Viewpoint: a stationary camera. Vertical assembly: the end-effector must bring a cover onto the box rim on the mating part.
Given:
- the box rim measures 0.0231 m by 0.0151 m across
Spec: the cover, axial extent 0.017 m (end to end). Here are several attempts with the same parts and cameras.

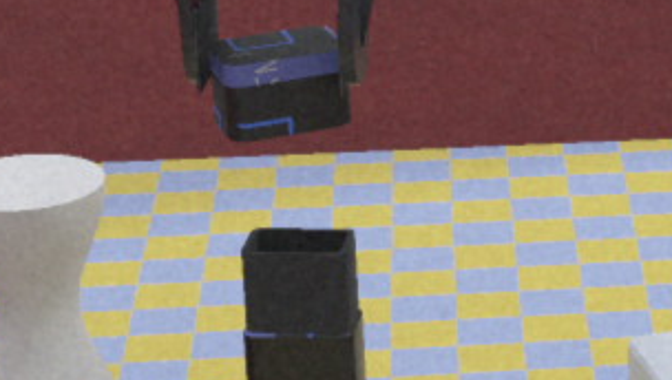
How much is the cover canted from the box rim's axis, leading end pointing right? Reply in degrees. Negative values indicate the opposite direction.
1.5
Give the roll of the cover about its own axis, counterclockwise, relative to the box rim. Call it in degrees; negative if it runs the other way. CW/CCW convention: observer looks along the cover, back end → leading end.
25.9
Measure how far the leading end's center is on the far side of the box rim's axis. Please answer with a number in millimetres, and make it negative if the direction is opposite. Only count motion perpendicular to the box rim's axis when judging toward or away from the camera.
-3.5
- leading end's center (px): [283, 121]
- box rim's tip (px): [298, 241]

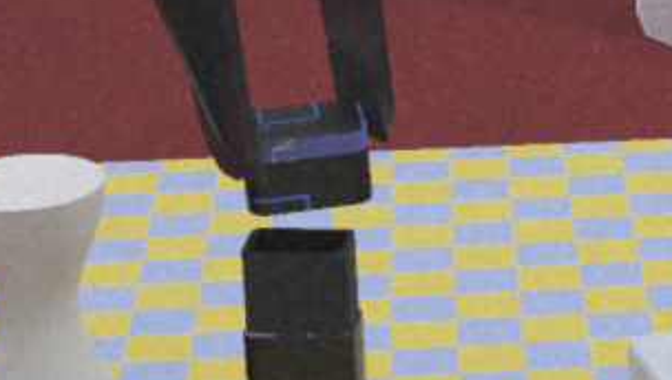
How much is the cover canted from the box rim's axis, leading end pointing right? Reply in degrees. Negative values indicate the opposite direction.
2.5
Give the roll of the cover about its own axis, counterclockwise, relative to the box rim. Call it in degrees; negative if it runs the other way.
15.4
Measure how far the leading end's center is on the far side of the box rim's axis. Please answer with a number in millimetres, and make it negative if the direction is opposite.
0.8
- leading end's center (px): [308, 193]
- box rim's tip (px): [298, 241]

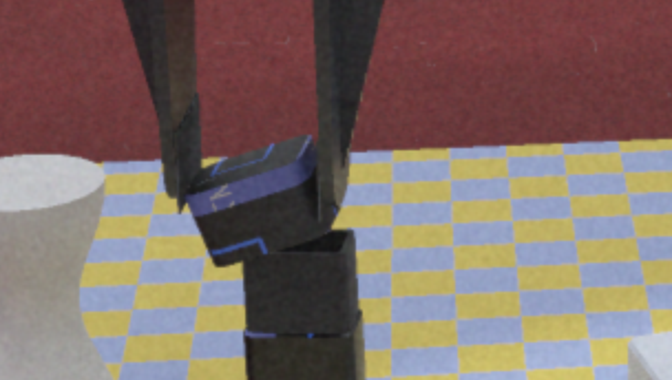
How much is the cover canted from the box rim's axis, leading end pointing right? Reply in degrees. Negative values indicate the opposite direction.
18.4
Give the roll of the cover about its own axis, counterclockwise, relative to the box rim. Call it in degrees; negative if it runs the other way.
0.0
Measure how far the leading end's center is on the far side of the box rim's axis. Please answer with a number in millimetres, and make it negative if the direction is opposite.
-18.0
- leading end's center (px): [278, 237]
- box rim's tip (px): [298, 241]

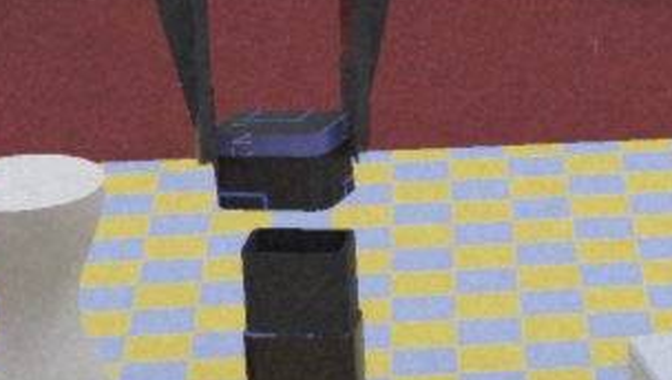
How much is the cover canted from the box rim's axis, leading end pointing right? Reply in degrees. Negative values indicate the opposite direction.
2.6
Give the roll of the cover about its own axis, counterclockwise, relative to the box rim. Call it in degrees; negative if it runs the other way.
-12.1
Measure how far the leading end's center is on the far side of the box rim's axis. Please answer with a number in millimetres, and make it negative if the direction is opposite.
-0.7
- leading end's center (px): [287, 198]
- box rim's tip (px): [298, 241]

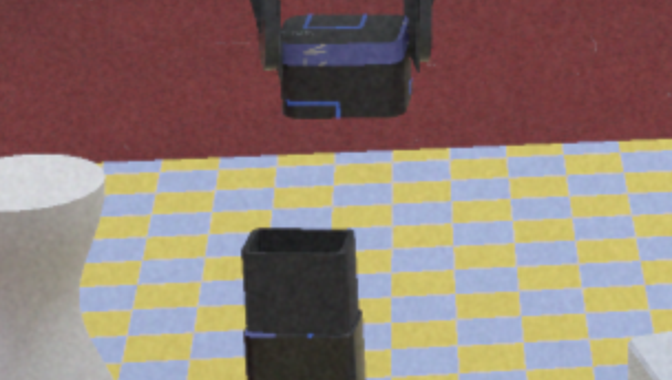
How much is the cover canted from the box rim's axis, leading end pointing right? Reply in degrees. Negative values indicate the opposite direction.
0.7
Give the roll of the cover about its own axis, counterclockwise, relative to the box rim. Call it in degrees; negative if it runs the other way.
2.3
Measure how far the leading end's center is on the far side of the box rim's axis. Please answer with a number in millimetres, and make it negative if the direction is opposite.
4.2
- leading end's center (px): [348, 103]
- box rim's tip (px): [298, 241]

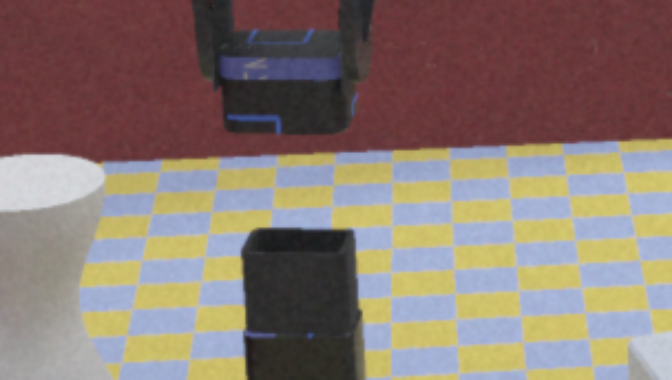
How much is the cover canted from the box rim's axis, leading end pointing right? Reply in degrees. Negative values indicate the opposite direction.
0.0
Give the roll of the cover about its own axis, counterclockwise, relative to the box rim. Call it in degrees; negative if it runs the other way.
0.0
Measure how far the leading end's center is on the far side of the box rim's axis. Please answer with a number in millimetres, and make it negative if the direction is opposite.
0.0
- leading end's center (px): [291, 119]
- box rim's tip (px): [298, 241]

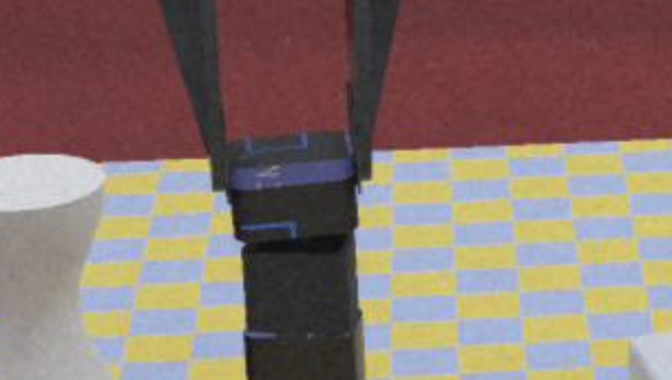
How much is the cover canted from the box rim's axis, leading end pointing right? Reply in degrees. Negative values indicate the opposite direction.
1.9
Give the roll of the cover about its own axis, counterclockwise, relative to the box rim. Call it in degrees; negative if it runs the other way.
13.5
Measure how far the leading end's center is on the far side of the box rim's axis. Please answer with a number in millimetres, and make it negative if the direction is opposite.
-2.4
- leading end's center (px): [295, 222]
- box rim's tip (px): [298, 241]

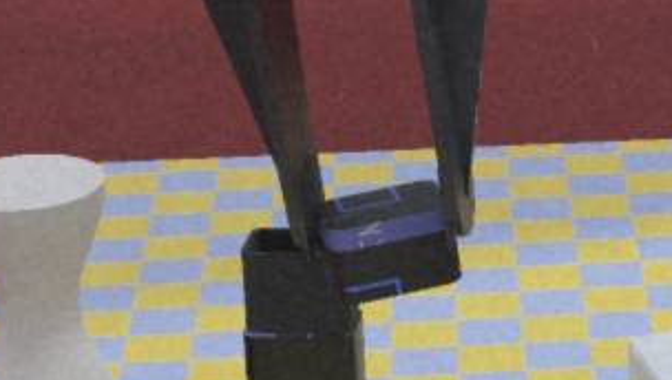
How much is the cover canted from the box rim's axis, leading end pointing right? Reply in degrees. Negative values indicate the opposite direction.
5.8
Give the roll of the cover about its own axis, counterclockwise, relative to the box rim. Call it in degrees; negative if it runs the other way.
20.7
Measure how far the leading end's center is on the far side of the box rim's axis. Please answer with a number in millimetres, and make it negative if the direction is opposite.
-28.7
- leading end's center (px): [394, 279]
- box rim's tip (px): [298, 241]
